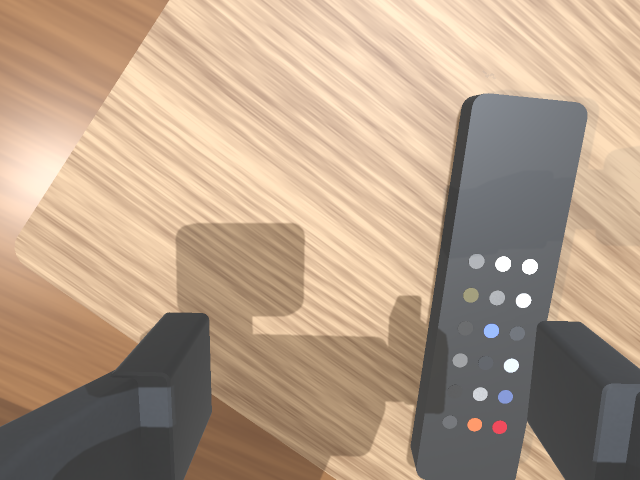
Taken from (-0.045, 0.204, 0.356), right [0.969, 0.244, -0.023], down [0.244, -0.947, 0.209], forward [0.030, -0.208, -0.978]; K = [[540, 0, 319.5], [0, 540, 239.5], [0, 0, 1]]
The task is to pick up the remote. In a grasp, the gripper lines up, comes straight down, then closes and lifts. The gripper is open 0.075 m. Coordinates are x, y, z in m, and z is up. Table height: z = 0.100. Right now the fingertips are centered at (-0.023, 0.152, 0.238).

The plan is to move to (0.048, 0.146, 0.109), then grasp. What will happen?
It's held firmly, and lifts cleanly.
